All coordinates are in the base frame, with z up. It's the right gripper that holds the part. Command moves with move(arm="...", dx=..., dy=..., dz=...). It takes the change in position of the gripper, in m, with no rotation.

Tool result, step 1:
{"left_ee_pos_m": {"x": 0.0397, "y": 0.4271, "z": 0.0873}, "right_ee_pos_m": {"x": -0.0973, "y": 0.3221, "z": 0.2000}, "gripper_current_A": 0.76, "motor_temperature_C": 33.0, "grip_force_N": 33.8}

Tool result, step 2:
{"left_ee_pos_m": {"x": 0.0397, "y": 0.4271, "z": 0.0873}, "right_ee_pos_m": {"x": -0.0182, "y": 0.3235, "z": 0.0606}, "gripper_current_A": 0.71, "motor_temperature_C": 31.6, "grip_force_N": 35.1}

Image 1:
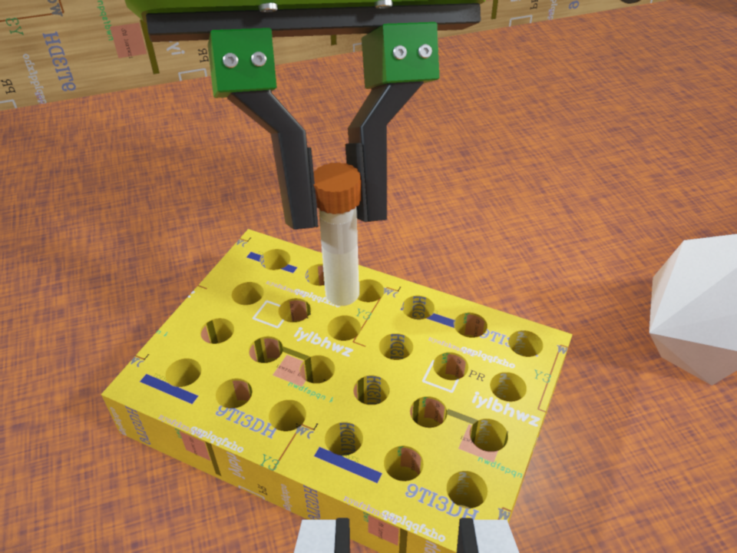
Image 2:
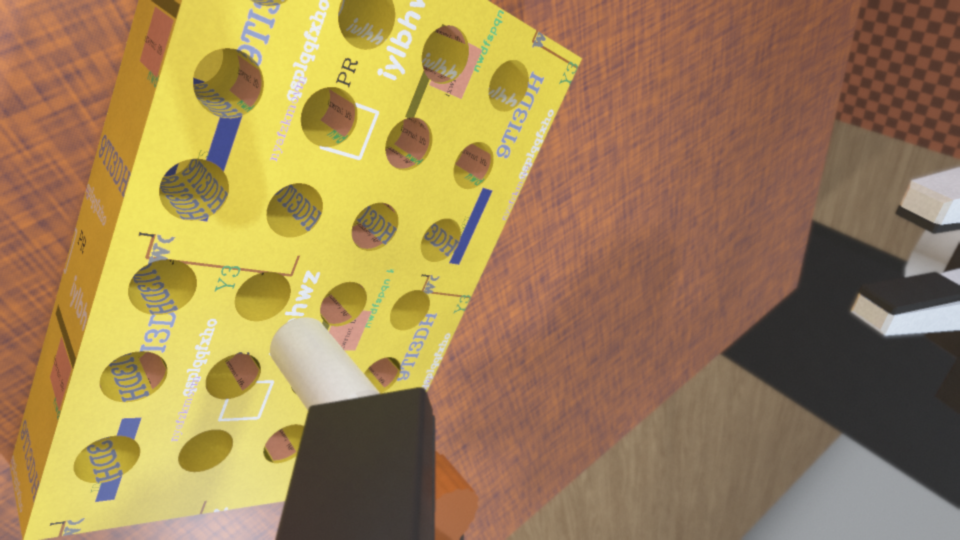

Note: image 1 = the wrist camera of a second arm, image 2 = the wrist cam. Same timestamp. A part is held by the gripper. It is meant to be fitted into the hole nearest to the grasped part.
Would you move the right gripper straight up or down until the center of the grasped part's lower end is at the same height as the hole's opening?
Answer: move(arm="right", dx=0.0000, dy=0.0000, dz=-0.0183)
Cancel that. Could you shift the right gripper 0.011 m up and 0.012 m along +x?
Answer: move(arm="right", dx=0.0120, dy=0.0000, dz=0.0110)
